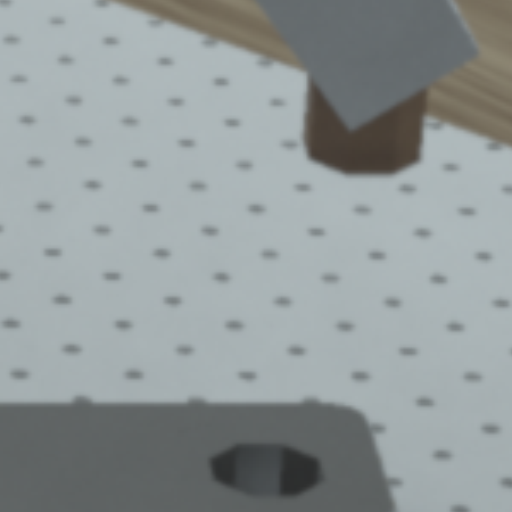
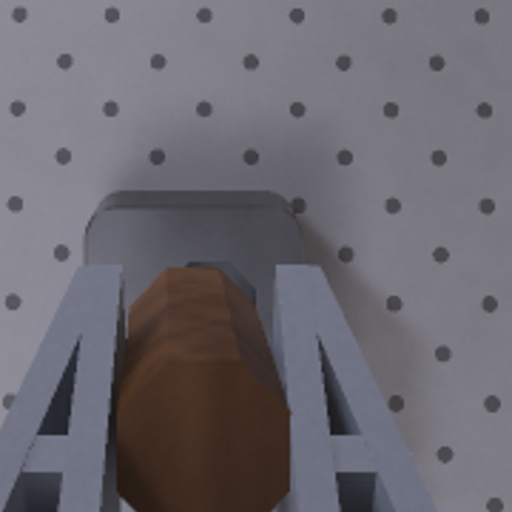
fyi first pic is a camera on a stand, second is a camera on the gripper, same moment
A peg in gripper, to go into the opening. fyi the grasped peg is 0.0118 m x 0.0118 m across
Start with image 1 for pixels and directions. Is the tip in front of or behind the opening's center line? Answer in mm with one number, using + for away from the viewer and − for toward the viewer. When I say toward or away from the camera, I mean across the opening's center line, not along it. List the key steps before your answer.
Image 1: tip at [361, 150], opening at [266, 469]
Image 2: tip at [192, 332], opening at [209, 309]
Let g be the gap along the axis, d the offset away from image 1's camera, and s the offset to the right in image 1
s ≈ 7.3 mm
In image 1 it looks 33.8 mm out along the axis: 0.89 g + 0.46 d = 33.8
In image 2 it looks -1.7 mm across the axis (right is positive): -0.98 d + 0.2 s = -1.7
Solving: g = 36.3 mm, d = 3.2 mm
Answer: +3.2
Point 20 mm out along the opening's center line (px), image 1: [279, 300]
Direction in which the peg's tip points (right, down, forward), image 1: [-0.07, 0.82, 0.56]
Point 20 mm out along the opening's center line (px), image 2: [211, 361]
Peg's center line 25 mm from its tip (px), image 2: [203, 440]
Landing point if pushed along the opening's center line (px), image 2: [194, 247]
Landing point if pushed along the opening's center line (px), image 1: [335, 461]
